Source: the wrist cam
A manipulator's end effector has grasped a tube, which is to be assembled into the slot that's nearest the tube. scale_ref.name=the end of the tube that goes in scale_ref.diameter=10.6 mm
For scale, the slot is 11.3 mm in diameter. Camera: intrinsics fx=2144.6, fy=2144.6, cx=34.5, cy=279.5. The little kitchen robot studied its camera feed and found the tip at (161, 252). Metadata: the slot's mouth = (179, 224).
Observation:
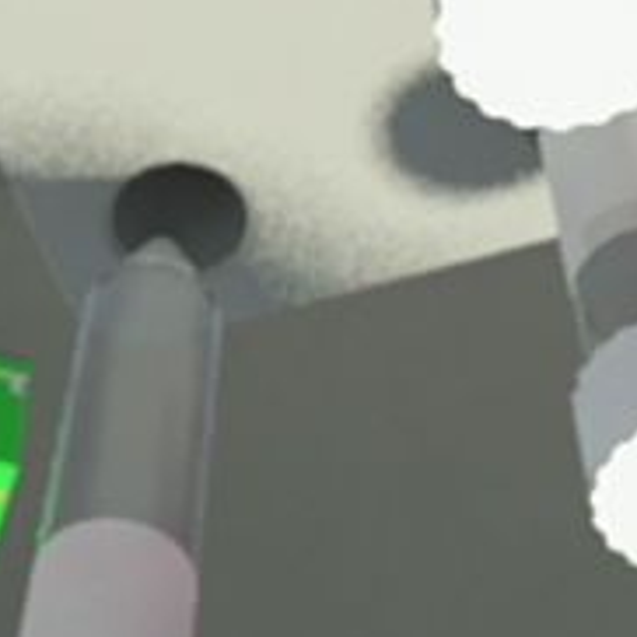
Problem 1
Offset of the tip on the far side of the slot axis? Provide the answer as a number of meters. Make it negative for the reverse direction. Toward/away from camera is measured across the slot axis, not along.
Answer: 0.0001
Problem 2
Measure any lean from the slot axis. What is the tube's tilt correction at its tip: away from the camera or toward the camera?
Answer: The tip needs 3° toward the camera.
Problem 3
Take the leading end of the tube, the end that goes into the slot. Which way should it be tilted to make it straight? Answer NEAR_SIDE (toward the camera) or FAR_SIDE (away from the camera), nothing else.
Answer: NEAR_SIDE
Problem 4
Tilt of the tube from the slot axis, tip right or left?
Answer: right
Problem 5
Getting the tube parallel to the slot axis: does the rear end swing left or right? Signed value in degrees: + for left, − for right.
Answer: -3
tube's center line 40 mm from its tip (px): (114, 584)
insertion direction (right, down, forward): [0.08, -0.60, 0.80]
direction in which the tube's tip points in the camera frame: [0.13, -0.55, 0.82]
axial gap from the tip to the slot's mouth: 0.0039 m
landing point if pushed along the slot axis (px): (163, 224)
